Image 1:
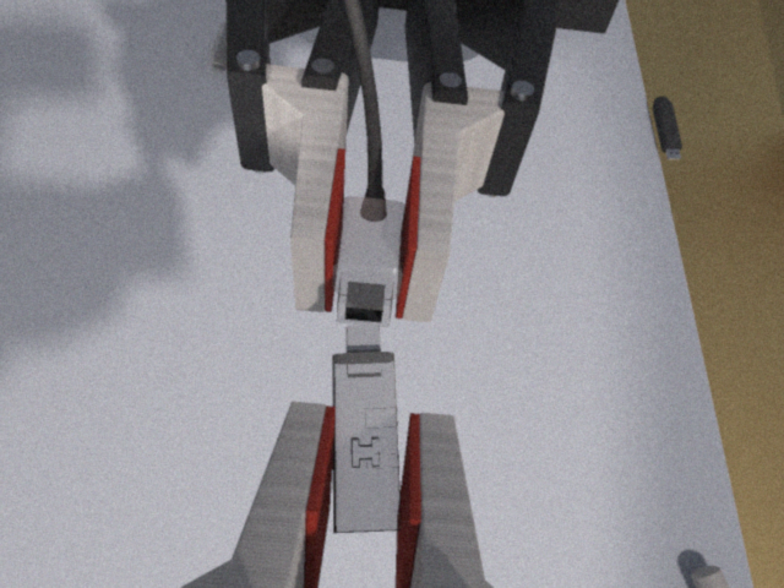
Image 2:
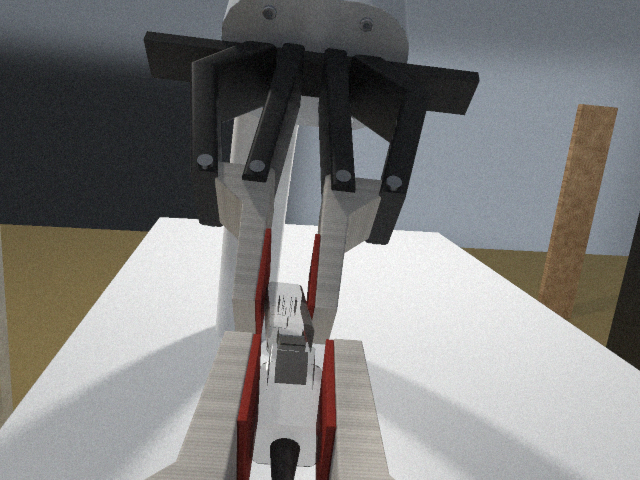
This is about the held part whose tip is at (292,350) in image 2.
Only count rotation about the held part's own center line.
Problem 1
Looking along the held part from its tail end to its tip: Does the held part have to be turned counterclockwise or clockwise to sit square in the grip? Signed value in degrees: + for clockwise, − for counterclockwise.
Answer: 2.3
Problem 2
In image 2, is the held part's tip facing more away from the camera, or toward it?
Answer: Toward
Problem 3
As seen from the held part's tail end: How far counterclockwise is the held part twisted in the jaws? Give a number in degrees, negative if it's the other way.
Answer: 2.3
